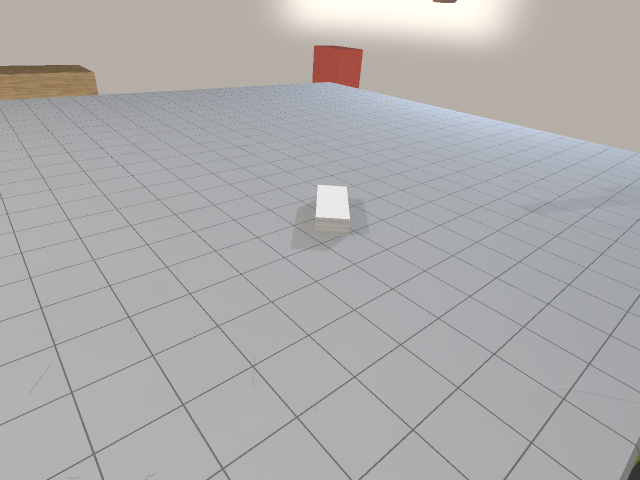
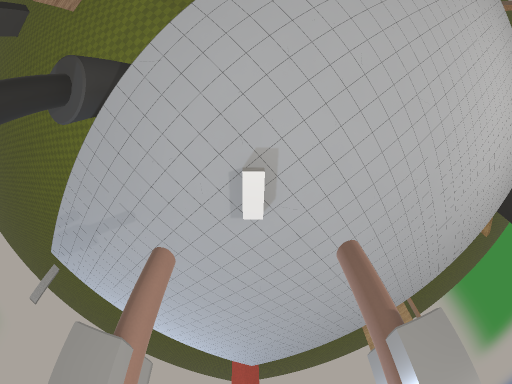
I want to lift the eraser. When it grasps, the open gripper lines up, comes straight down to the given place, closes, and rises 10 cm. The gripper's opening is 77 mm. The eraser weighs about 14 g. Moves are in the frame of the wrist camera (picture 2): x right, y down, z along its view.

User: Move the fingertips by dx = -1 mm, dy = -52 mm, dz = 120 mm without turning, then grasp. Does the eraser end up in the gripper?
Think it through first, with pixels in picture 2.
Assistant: Open fingertips: (217, 172) and (291, 169)
Their height above the table: 8 mm
Way in: clear.
The fingers overlap it by 5 mm from their tips.
Width at the pads: 22 mm
Once gripped, the pads press on it head-on.
Weight: about 14 g
Center of mass: (253, 194), 26 mm horizontally from the middle of where it's gripped
The pads can hold that.
Answer: Yes.

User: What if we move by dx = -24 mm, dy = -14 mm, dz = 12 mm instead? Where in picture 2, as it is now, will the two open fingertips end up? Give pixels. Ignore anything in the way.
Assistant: (144, 221) and (285, 219)

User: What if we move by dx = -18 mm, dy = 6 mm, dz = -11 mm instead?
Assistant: (133, 271) and (304, 273)

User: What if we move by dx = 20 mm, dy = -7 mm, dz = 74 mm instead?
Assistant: (233, 221) and (324, 217)

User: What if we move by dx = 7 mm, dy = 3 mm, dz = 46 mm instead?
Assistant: (209, 241) and (319, 236)
